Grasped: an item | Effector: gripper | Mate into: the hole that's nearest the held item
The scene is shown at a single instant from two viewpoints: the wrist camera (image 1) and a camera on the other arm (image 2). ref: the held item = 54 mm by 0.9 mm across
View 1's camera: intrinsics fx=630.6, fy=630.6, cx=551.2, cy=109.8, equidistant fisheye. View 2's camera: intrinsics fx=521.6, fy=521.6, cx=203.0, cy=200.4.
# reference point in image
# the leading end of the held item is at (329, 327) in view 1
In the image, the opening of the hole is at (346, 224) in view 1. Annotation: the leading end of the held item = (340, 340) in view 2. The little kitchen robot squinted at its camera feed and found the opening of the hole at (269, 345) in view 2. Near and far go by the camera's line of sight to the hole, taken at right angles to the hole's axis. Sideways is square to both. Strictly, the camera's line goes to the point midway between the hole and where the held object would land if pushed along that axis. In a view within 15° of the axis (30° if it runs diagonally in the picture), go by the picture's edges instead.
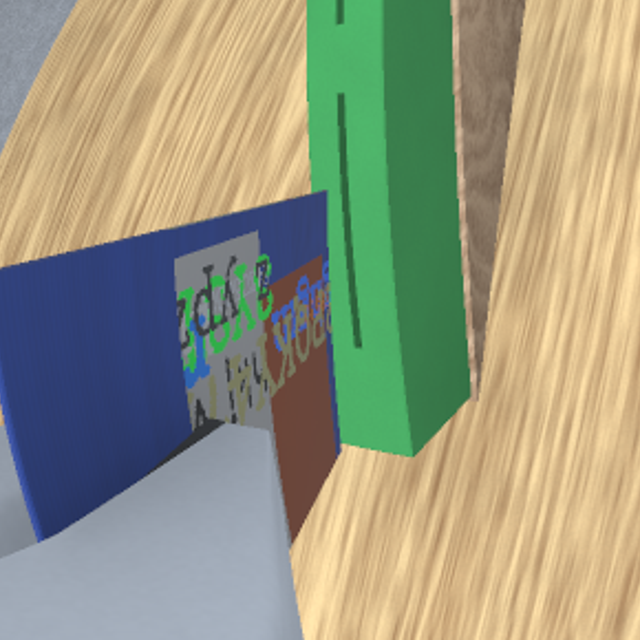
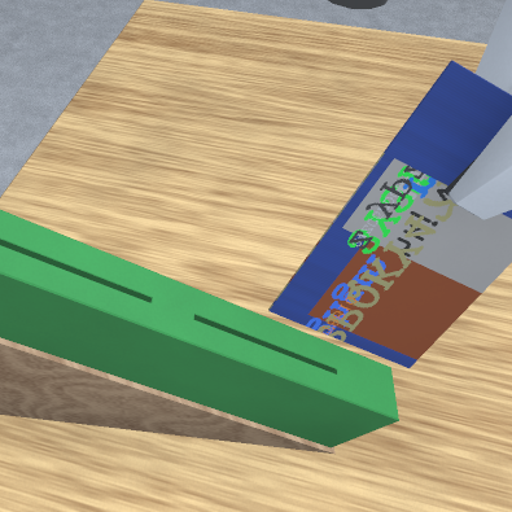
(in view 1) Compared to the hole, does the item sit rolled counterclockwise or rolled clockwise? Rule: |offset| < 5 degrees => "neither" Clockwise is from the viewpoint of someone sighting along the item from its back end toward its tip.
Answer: neither
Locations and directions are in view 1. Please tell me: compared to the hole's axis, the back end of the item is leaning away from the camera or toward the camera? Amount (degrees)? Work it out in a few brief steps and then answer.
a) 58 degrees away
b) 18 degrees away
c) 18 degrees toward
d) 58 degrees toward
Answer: Tip at (329, 327)
30 mm back along its center line: (278, 381)
If it were straight, that would be at (227, 379)
The difference has a component of 39.1 px toward the camera
At about 4.22 px/mm, that's 39.1 / 4.22 = 9.3 mm
Its back end leans asin(9.3 / 30) = 18° that way, so its tip points away from the camera
=> c
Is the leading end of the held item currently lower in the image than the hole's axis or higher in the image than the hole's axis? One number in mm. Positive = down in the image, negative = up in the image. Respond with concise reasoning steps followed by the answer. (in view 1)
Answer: Tip at (329, 327), hole at (346, 224)
Gap along the axis ≈ 13.4 mm
Pushed straight in, it lands at (364, 309)
Its miss has a component of 85.8 px down in the image
Scale that way ≈ 4.75 px/mm
Offset = 85.8 / 4.75 = 18.1 mm
=> 18.1
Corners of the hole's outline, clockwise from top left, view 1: (336, 96), (344, 95), (361, 346), (354, 345)
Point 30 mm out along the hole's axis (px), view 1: (253, 250)
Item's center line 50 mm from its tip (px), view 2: (442, 220)
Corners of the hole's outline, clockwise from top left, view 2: (196, 314), (335, 368), (336, 373), (195, 319)
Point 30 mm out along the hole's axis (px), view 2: (328, 304)
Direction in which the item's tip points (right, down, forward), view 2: [-0.46, 0.78, 0.42]
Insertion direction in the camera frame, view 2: [-0.48, 0.57, 0.67]
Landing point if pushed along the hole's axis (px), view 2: (315, 355)
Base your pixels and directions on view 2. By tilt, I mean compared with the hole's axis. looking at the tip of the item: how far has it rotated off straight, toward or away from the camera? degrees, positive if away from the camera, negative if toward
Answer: -12°
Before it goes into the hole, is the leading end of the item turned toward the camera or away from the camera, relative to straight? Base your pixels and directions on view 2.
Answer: toward
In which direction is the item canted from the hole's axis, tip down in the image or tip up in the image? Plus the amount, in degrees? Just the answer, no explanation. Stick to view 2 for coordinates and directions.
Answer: Down, 15 degrees
